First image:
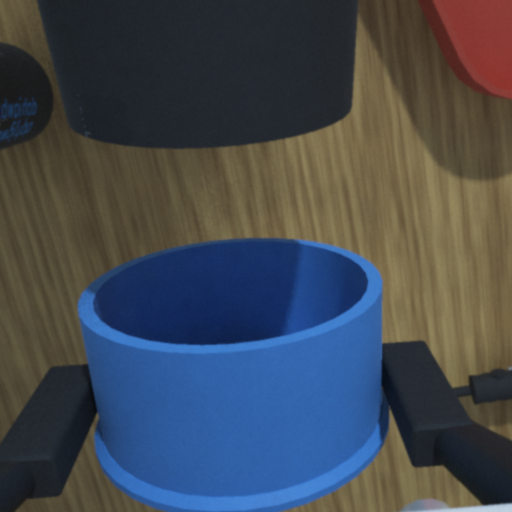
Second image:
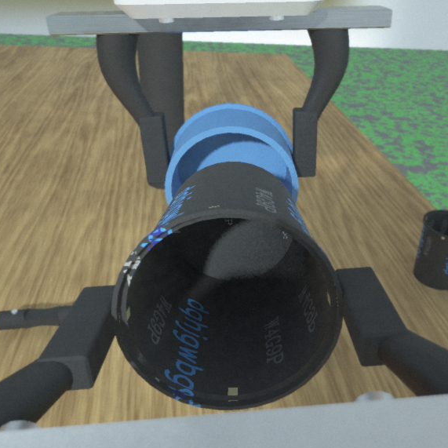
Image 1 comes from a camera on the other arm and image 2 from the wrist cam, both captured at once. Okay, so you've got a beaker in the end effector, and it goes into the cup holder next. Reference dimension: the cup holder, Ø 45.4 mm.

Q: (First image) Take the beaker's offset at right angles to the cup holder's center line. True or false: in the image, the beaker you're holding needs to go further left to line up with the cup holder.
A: False

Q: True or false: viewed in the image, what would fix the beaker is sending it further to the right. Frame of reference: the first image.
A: True

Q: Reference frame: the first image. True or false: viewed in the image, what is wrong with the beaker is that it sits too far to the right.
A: False

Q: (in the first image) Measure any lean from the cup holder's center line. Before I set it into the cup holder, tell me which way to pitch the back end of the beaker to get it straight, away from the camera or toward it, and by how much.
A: Away from the camera by 8°

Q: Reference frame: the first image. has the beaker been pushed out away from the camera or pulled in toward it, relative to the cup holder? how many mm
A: pulled in toward the camera, 1 mm
